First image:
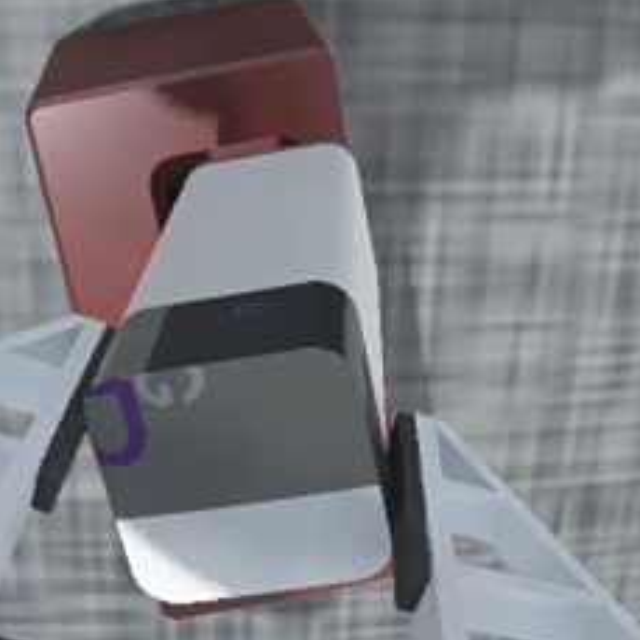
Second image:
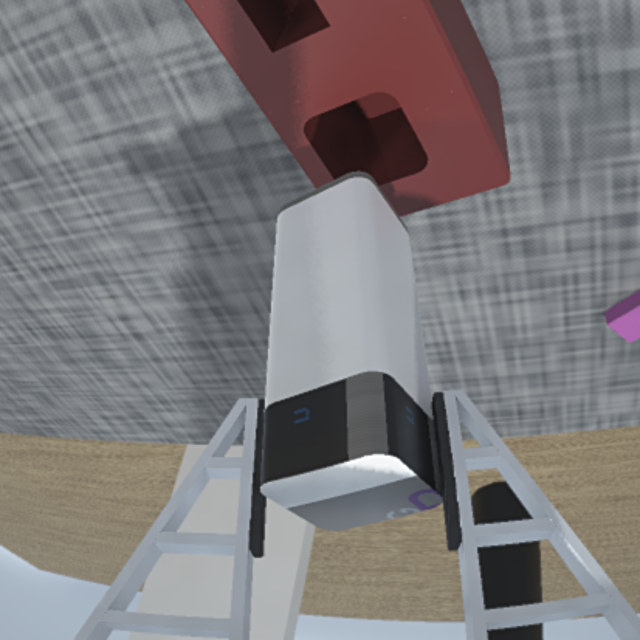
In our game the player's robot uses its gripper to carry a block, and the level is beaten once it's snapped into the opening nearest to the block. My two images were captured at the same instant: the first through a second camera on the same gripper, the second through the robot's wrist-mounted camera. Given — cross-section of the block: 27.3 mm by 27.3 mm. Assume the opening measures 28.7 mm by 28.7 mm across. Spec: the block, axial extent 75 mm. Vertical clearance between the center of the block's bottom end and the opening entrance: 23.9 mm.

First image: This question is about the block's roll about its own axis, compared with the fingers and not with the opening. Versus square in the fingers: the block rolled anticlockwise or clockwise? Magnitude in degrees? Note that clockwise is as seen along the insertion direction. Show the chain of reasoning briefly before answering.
Across its tip, its midline runs from (200, 246) to (366, 217)
Square in the fingers, that would run from (200, 207) to (364, 256)
So it's rolled about 28° anticlockwise
Answer: Anticlockwise, 28°

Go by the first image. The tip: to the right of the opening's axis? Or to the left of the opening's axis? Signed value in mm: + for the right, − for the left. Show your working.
Tip at (282, 232), opening at (237, 221)
Gap along the axis ≈ 23.9 mm
Pushed straight in, it lands at (269, 183)
Its miss has a component of 39.1 px to the right
Scale that way ≈ 5.56 px/mm
Offset = 39.1 / 5.56 = 7.0 mm
Answer: 7.0

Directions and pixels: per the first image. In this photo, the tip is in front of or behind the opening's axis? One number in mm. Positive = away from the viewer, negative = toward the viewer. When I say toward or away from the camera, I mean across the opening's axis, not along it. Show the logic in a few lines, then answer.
The first image: tip at (282, 232), opening at (237, 221)
The second image: tip at (343, 223), opening at (366, 145)
Let g be the gap along the axis, d the offset away from the first image's camera, and s the offset to the right in the first image
s ≈ 7.0 mm
In the first image it looks 3.0 mm out along the axis: 0.36 g + 0.93 d - 0.04 s = 3.0
In the second image it looks 21.1 mm out along the axis: 0.58 g - 0.65 d + 0.49 s = 21.1
Solving: g = 24.0 mm, d = -5.8 mm
Answer: -5.8

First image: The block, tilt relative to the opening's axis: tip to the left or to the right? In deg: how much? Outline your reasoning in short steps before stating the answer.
Tip at (282, 232)
50 mm back along its center line: (258, 371)
If it were straight, that would be at (325, 384)
The difference has a component of 61.8 px to the left
At about 8.38 px/mm, that's 61.8 / 8.38 = 7.4 mm
Its back end leans asin(7.4 / 50) = 9° that way, so its tip points to the right
Answer: Right, 9°

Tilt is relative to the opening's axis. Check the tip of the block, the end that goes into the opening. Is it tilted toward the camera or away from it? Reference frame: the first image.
Away from it

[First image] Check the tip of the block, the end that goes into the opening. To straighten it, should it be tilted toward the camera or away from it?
Toward the camera
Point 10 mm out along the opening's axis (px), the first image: (241, 241)
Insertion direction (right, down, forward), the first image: [-0.16, -0.29, 0.94]
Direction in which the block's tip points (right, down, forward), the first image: [0.00, -0.26, 0.97]
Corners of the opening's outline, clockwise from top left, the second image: (296, 123), (389, 86), (434, 167), (345, 197)
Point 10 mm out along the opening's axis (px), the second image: (362, 166)
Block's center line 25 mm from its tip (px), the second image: (346, 295)
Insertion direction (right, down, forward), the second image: [0.17, -0.70, 0.70]
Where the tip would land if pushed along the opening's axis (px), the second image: (354, 168)
